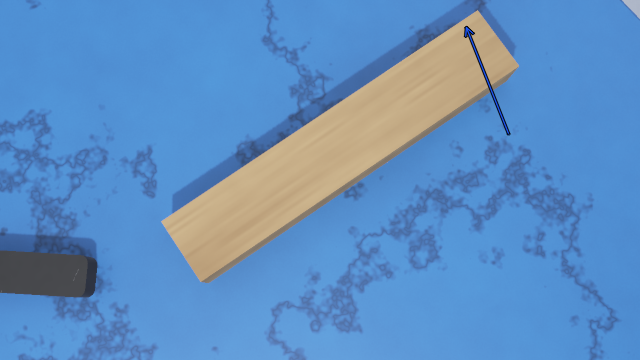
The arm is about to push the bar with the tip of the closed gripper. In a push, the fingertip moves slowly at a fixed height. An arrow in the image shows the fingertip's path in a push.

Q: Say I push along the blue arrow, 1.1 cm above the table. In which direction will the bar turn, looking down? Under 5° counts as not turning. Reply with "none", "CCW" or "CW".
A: CCW
